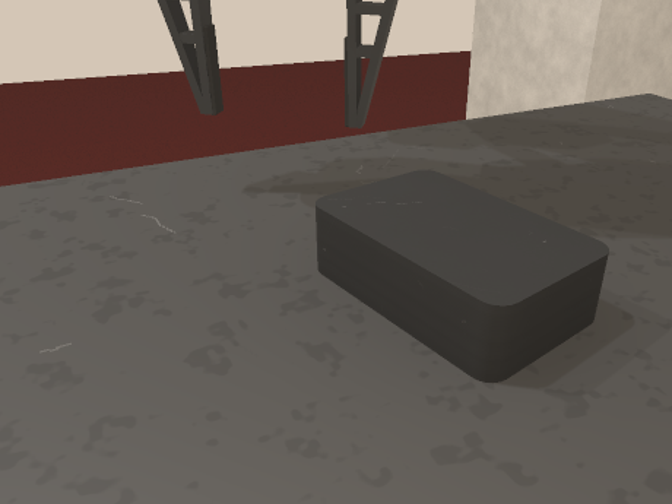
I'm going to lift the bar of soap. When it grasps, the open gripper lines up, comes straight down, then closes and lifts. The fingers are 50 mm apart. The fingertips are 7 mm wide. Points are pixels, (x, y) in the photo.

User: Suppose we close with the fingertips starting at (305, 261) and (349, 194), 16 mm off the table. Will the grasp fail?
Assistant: Yes.
